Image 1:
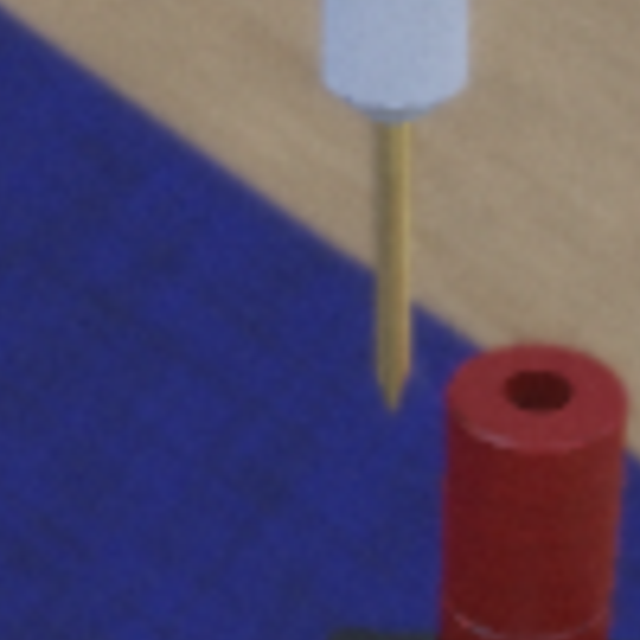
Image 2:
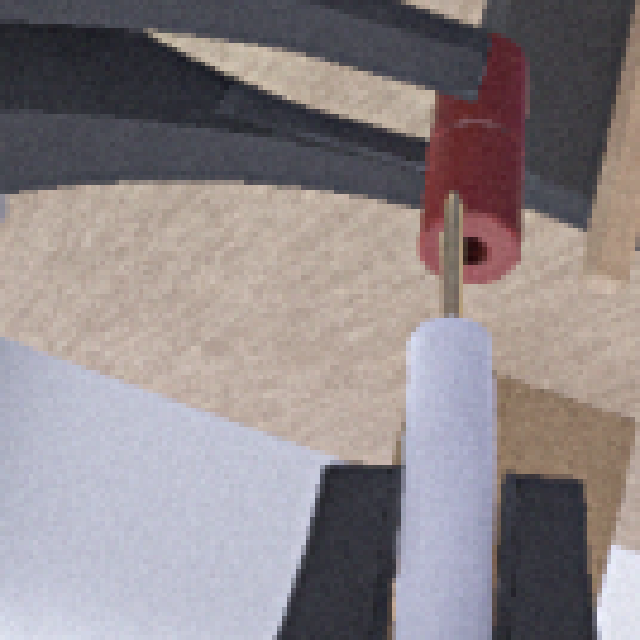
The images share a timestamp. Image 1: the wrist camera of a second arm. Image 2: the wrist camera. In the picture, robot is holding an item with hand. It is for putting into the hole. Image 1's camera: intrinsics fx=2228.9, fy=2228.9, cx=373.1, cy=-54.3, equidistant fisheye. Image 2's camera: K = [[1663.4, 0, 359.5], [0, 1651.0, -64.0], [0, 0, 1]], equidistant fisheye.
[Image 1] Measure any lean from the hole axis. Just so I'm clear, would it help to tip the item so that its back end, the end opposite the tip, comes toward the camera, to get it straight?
Yes
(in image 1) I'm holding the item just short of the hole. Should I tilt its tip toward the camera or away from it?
Away from the camera.
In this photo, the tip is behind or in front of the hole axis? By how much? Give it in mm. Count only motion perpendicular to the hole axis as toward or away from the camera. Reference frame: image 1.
In front, 3 mm
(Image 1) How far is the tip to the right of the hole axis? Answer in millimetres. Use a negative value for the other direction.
-9
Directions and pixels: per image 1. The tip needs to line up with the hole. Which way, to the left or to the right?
Right
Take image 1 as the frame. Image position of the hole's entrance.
[538, 390]
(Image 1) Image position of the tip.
[391, 412]
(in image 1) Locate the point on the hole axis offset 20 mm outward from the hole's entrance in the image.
[553, 104]
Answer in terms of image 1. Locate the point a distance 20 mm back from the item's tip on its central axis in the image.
[393, 114]
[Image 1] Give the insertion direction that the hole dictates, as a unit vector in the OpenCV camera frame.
[-0.01, 0.91, 0.42]
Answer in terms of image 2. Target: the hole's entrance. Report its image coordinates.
[469, 251]
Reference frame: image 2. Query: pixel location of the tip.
[454, 190]
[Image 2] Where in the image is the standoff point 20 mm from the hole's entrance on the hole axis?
[458, 388]
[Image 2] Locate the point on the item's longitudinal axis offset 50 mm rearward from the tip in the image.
[445, 581]
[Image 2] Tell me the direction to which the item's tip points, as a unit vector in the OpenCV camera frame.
[0.06, -0.54, 0.84]
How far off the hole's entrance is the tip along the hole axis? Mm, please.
0 mm
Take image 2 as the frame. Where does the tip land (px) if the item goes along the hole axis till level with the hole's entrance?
[454, 189]
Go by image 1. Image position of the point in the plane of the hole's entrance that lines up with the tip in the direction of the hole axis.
[391, 414]
